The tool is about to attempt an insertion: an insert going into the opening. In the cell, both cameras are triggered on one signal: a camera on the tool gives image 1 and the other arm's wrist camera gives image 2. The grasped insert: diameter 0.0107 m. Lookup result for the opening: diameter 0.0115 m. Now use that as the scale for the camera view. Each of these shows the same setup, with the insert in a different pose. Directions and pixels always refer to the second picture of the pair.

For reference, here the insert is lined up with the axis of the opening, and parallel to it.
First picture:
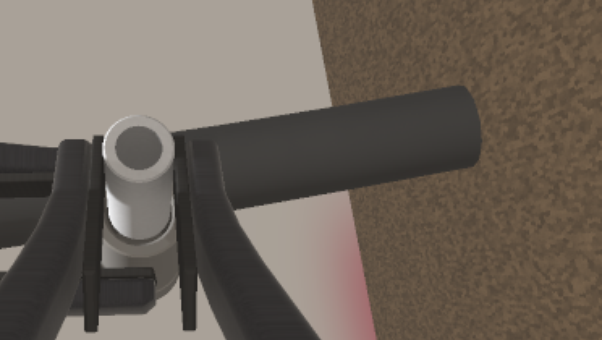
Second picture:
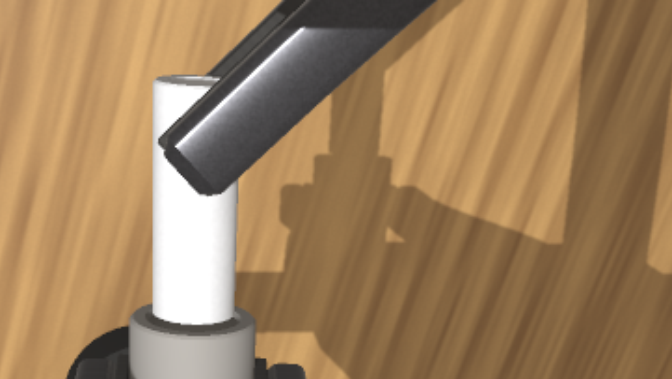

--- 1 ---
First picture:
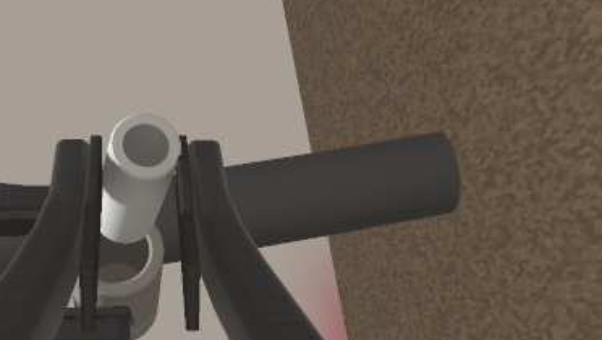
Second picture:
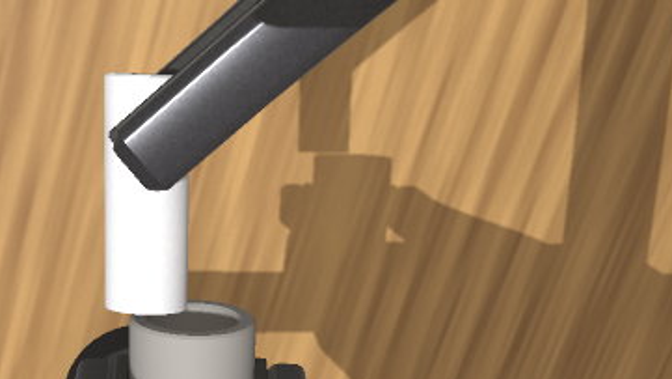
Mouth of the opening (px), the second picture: (193, 317)
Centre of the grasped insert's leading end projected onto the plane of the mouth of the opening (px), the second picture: (146, 312)

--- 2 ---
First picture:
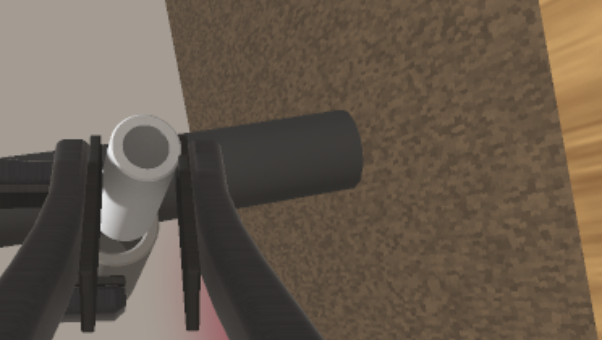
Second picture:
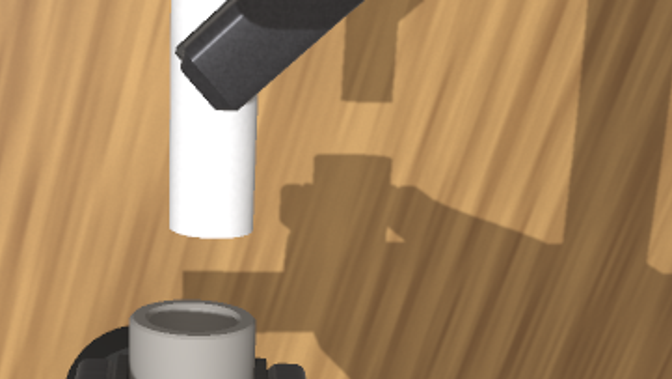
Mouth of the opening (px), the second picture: (193, 317)
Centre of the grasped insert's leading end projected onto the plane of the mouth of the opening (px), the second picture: (209, 316)
